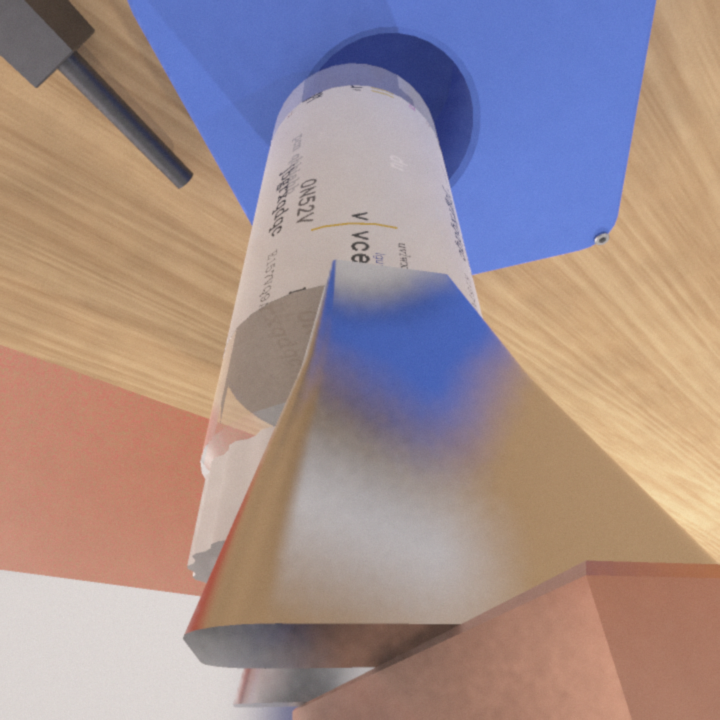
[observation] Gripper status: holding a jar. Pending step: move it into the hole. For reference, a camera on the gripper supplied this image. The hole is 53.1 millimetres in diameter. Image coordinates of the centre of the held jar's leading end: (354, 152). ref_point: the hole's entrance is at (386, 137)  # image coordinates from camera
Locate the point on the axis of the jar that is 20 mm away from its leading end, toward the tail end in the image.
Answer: (355, 189)

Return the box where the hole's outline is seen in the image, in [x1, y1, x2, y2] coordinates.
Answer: [299, 35, 474, 213]

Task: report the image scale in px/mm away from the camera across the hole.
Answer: 3.3

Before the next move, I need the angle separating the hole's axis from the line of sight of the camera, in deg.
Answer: 25

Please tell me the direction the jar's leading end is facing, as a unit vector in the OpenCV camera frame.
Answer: [-0.01, -0.79, 0.62]

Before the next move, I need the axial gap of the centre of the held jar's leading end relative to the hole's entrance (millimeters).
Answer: 8

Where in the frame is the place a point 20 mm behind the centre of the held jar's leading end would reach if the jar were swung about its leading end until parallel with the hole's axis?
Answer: (355, 188)

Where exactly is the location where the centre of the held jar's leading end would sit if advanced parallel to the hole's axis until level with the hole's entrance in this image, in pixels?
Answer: (354, 138)

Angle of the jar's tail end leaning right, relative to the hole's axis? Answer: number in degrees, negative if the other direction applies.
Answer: 0

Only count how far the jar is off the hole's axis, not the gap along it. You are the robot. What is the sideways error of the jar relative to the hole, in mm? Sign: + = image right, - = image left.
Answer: -10 mm
